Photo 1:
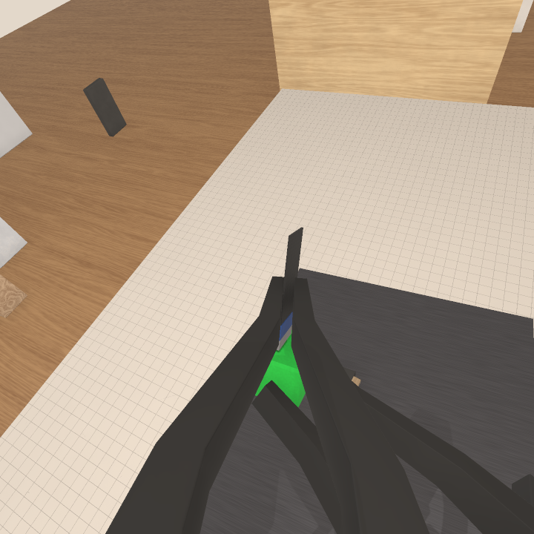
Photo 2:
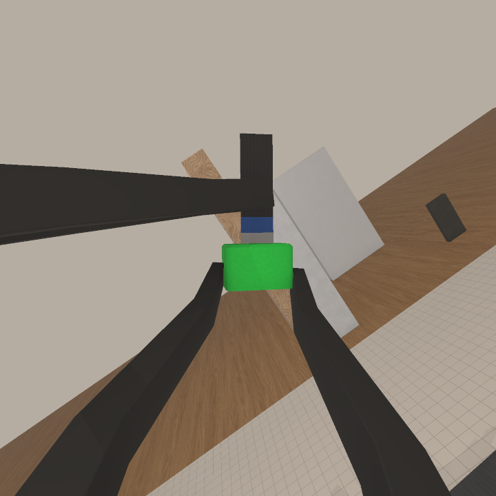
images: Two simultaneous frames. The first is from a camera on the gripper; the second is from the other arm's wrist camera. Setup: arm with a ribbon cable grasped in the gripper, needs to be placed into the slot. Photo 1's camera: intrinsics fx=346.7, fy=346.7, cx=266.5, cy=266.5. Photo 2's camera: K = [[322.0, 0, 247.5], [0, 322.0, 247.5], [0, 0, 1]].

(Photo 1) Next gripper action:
It's lined up and straight, so guide it straight in.
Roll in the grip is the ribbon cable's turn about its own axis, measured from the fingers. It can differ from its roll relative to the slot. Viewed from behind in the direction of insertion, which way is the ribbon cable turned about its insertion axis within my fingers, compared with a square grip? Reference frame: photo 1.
Clockwise
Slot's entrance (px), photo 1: [283, 341]
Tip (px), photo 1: [283, 341]
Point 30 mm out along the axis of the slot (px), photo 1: [292, 265]
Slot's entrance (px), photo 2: [257, 243]
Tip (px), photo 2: [257, 243]
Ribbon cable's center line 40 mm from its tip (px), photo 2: [256, 137]
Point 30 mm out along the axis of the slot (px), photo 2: [255, 164]
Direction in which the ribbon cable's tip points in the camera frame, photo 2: [0.01, 1.00, 0.03]
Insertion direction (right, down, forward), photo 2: [0.02, 1.00, 0.04]
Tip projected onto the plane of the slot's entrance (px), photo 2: [257, 243]
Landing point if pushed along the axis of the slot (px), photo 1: [283, 341]
